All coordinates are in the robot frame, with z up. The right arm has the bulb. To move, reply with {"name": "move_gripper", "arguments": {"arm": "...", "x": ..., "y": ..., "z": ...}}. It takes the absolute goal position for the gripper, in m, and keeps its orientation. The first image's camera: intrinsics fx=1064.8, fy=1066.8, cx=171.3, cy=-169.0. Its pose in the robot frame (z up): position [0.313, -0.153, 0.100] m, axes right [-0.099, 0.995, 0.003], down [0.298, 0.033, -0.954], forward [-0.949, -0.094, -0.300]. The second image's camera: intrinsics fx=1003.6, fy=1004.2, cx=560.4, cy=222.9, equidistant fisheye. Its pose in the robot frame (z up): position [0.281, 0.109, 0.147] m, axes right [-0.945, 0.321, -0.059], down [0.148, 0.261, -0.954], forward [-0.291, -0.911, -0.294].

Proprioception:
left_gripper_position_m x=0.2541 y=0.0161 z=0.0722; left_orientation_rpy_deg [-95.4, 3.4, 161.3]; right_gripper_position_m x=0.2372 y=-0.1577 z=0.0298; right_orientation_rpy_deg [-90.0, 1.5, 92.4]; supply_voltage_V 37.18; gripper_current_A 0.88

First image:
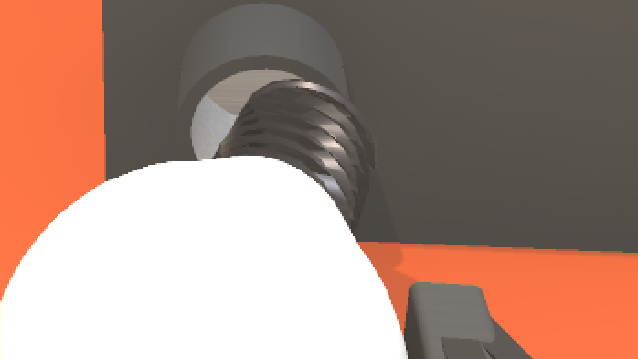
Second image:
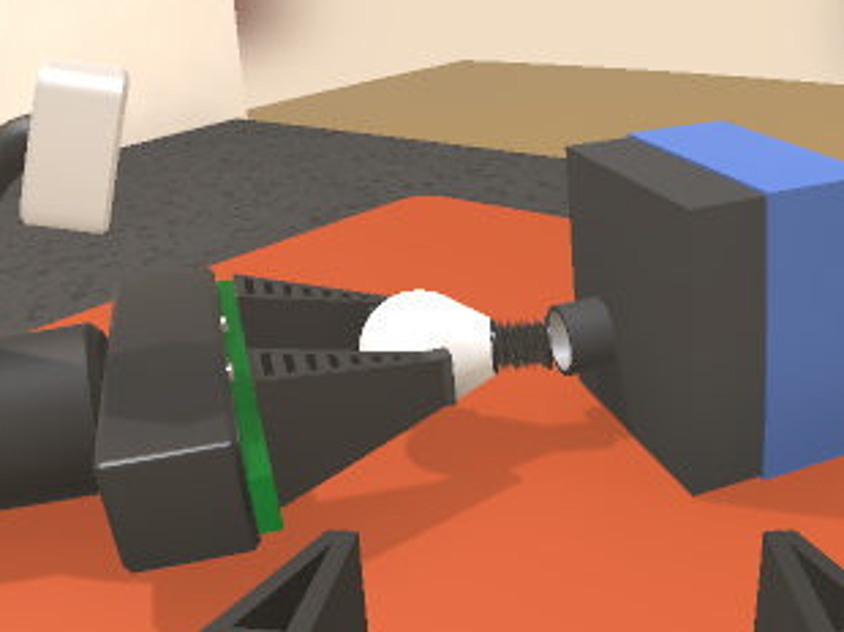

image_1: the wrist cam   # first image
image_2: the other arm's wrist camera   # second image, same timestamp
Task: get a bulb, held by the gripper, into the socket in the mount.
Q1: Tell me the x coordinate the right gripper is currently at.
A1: 0.2372 m
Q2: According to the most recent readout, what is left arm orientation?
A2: [-95.4, 3.4, 161.3]
